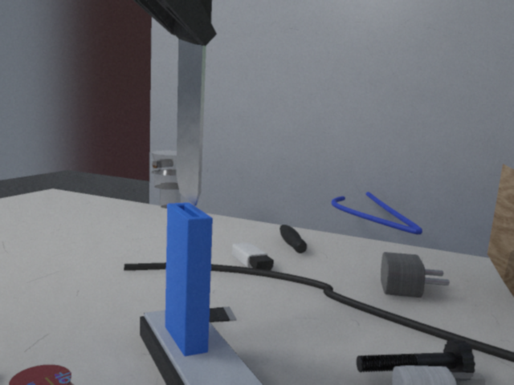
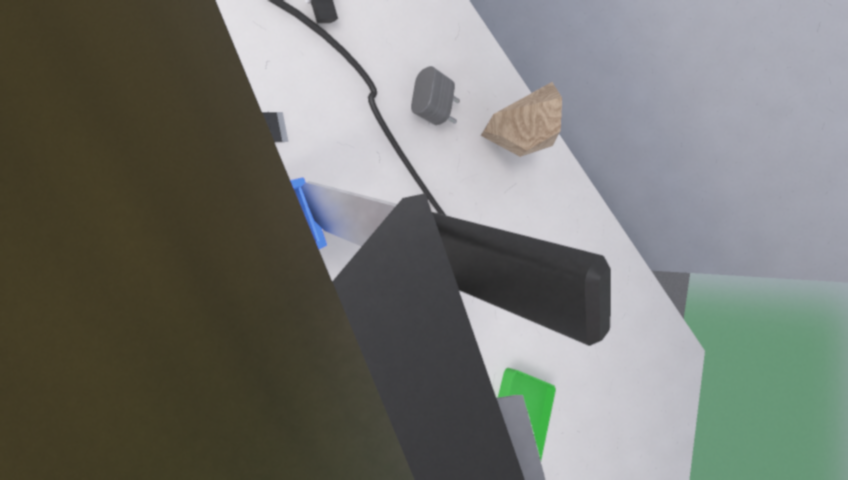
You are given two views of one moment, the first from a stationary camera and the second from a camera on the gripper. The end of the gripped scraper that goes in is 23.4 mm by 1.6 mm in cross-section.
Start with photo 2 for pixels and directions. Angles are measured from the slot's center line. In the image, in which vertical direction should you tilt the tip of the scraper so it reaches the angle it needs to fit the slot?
Down

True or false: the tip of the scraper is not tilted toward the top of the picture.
False

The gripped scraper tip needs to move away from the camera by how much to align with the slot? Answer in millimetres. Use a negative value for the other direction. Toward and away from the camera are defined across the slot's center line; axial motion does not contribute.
0.2

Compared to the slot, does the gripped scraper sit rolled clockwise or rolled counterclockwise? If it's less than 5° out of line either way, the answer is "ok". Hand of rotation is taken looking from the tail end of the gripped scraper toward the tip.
Counterclockwise

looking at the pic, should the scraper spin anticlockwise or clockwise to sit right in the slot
clockwise
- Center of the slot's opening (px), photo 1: (188,210)
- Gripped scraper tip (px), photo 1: (187,199)
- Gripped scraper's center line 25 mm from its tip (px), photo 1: (189,149)
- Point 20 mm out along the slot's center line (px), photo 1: (190,167)
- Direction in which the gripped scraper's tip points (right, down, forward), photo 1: [-0.07, 0.92, 0.38]
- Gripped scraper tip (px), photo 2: (308,203)
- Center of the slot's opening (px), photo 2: (305,216)
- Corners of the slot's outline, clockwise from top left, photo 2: (292,190), (299,187), (317,240), (311,243)
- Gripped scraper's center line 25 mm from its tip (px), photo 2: (337,213)
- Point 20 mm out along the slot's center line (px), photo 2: (328,214)
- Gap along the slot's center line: 4.2 mm
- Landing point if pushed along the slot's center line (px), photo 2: (303,204)
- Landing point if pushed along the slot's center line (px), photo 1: (187,207)

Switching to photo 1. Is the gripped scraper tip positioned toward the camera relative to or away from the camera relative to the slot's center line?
Away

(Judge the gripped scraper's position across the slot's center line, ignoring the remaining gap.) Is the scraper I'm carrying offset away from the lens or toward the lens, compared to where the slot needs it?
It's offset away from the lens.
